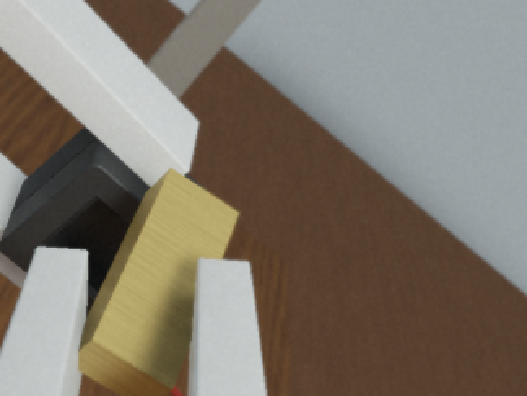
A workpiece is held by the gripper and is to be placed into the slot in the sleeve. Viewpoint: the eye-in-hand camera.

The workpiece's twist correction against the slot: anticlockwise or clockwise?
The twist correction is clockwise.

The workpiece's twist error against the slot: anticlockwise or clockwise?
The twist error is anticlockwise.

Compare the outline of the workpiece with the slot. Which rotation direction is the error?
Counterclockwise

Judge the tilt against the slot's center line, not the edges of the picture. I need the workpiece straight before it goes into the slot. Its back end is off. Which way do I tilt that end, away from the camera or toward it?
Toward the camera.

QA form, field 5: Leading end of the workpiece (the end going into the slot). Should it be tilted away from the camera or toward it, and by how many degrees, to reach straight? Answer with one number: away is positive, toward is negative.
16°

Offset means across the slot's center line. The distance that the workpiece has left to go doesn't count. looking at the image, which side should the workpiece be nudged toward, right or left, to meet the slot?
left

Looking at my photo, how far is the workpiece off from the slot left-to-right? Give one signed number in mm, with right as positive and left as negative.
+14 mm

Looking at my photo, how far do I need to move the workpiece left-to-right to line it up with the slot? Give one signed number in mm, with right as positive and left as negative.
-14 mm

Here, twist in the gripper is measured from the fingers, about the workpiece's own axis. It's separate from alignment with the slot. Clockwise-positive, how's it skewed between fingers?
+27°

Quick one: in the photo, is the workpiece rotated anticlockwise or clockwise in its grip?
It's rotated clockwise in its grip.

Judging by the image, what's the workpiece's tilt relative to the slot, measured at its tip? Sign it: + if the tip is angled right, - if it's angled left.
12°

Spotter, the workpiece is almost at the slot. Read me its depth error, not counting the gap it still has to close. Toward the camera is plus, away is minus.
+22 mm

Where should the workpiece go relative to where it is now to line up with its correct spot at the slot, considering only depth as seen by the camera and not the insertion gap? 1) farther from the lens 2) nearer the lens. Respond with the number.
1
